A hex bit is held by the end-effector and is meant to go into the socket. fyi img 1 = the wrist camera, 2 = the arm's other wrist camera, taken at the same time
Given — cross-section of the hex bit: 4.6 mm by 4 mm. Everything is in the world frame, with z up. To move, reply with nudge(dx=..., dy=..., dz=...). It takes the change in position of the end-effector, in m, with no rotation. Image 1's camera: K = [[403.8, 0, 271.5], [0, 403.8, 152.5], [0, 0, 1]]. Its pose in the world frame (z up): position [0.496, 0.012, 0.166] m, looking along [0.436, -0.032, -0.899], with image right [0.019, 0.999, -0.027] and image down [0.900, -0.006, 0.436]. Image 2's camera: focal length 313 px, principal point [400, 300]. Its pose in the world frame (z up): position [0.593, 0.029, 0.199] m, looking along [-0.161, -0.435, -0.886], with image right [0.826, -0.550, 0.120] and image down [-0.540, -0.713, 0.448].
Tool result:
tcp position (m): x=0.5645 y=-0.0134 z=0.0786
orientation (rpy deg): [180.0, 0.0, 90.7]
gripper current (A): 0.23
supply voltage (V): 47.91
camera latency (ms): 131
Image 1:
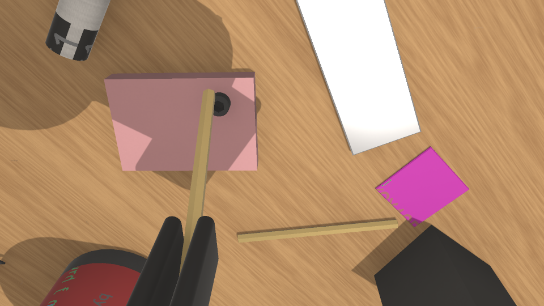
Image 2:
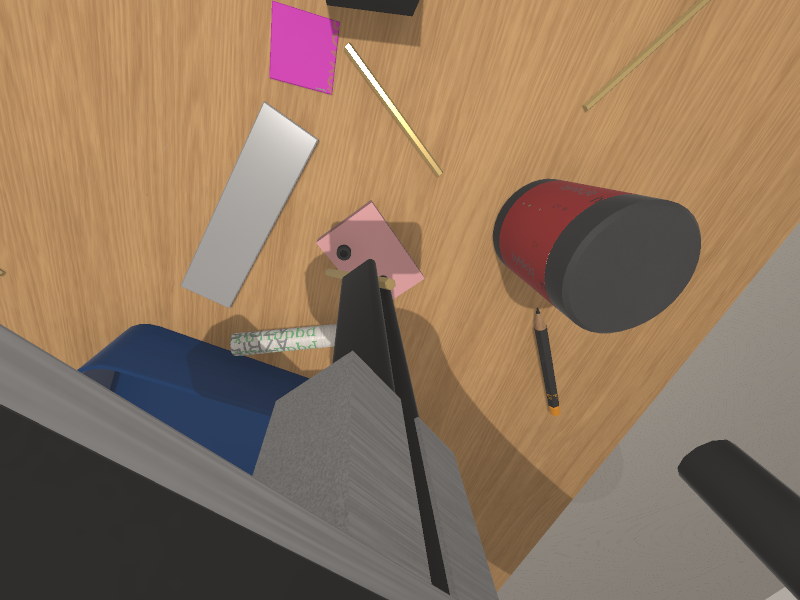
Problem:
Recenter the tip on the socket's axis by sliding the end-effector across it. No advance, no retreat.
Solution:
nudge(dx=0.0103, dy=0.0003, dz=0.0000)
